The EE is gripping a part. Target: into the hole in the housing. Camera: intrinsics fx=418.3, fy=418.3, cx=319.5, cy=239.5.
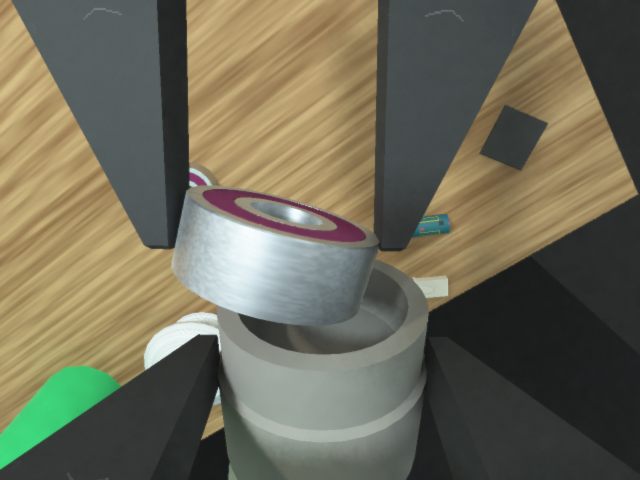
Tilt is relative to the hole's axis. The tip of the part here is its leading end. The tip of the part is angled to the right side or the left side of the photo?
It is angled to the left side.
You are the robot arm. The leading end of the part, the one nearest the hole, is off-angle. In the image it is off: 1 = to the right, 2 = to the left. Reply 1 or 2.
2
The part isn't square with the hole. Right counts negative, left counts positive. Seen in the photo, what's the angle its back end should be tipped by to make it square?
15.9°
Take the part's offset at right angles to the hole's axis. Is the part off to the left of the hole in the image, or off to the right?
It's off to the left.
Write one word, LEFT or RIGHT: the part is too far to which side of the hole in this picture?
LEFT
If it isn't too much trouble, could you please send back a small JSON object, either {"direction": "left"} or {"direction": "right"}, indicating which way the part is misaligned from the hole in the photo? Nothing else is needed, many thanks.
{"direction": "left"}
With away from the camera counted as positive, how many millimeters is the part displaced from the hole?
-8.0 mm
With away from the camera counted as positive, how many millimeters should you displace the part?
8.0 mm
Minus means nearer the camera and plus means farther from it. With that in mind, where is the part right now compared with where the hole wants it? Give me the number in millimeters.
-8.0 mm
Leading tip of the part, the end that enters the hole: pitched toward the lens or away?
Toward the lens
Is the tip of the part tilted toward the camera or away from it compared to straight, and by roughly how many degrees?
Toward the camera, 11.2°
